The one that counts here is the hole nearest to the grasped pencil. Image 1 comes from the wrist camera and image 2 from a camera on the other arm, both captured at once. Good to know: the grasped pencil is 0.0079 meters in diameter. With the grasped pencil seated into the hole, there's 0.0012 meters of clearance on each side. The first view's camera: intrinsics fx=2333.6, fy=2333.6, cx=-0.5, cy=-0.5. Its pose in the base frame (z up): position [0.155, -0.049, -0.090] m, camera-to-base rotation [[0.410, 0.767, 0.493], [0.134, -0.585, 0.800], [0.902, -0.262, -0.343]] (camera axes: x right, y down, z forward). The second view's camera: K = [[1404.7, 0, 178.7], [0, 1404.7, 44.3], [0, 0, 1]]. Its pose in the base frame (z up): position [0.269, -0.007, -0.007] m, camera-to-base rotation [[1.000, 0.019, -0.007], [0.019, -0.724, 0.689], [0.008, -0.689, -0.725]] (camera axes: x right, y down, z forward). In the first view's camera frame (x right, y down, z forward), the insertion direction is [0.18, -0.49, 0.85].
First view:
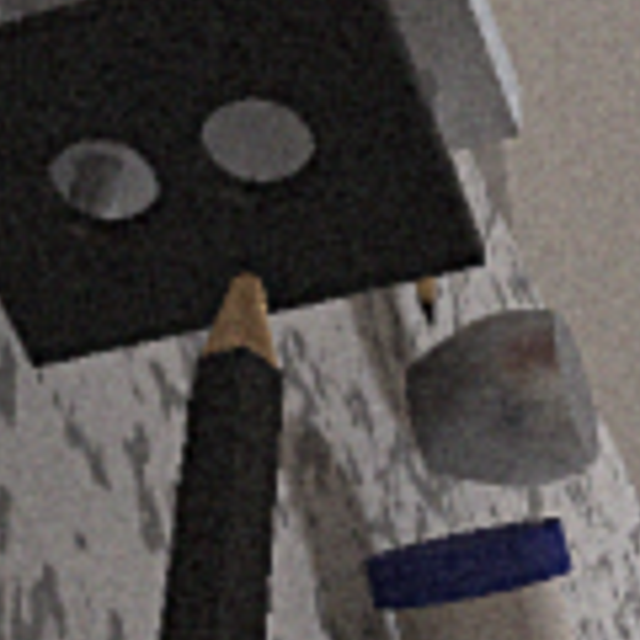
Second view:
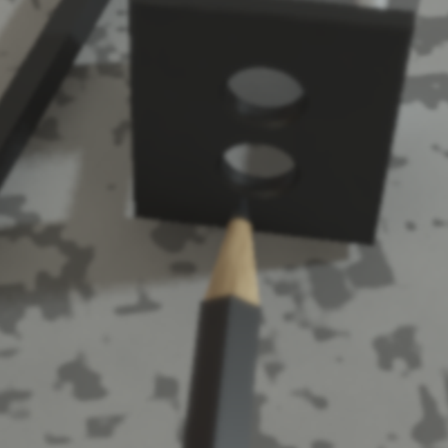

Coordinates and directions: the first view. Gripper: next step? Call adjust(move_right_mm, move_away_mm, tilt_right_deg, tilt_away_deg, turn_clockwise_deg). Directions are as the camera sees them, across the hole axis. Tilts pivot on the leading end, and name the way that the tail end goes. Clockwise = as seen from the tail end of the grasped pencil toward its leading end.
adjust(-0.9, 1.5, -2, -1, 0)
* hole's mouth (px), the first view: (255, 152)
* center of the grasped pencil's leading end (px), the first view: (249, 255)
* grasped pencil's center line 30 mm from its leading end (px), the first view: (224, 504)
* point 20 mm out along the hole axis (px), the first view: (233, 284)
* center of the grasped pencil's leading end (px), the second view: (242, 198)
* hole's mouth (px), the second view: (263, 99)
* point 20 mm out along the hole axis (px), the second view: (247, 222)
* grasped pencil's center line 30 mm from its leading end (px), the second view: (218, 419)
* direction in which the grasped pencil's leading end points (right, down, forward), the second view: [0.12, -0.70, 0.70]
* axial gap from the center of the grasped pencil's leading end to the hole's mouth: 17.7 mm
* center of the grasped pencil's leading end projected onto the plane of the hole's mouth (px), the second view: (257, 90)
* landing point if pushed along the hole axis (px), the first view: (268, 140)

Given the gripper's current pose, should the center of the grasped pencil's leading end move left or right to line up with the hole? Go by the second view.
right

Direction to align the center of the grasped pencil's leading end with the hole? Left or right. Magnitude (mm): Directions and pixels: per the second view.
right, 0.9 mm

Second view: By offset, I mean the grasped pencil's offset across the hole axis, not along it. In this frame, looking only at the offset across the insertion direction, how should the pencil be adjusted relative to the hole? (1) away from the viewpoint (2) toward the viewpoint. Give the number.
1

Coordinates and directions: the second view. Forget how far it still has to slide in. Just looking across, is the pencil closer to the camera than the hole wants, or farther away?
closer
